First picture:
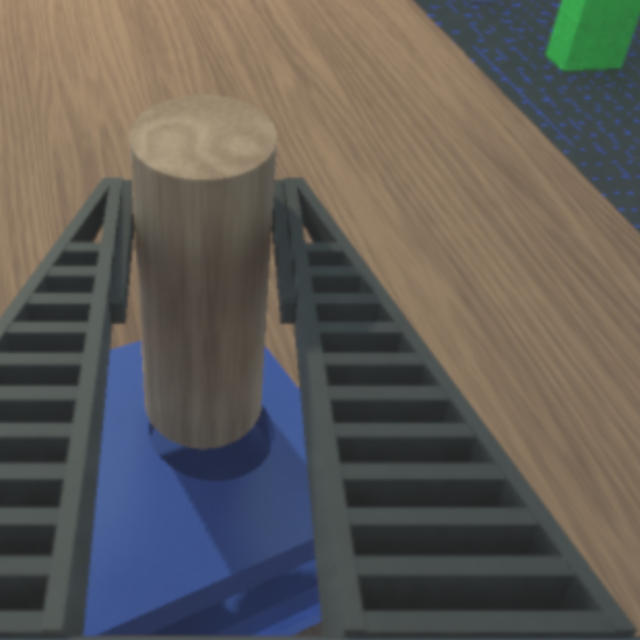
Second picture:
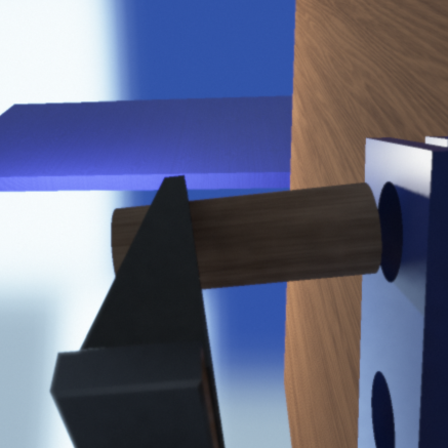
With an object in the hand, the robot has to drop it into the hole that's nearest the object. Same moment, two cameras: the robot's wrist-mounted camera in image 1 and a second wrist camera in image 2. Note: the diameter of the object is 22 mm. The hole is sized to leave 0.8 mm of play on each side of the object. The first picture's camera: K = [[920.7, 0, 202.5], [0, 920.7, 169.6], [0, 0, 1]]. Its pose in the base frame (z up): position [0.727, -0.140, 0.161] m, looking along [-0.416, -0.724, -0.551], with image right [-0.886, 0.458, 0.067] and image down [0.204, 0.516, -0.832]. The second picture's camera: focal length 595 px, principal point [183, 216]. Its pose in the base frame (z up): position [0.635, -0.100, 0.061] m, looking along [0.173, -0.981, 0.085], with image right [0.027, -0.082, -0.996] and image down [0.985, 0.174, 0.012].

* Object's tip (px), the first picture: [203, 399]
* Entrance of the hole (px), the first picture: [211, 428]
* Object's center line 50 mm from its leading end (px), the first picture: [203, 191]
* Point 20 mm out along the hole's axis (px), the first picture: [219, 351]
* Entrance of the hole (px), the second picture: [388, 231]
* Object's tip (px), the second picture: [369, 227]
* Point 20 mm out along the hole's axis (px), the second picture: [301, 232]
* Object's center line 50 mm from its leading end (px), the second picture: [163, 248]
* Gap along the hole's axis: 3.5 mm
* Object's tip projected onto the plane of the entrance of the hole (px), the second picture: [384, 227]
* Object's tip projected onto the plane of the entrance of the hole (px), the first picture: [201, 412]
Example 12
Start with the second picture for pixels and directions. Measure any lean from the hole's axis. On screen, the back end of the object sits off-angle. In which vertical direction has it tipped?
Down
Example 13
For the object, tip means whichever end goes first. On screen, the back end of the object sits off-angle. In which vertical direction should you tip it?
Up
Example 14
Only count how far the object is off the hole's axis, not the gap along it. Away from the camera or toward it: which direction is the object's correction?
Toward the camera.
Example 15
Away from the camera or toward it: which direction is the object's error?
Away from the camera.
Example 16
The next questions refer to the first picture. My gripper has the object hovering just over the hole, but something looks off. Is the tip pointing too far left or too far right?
Too far right.
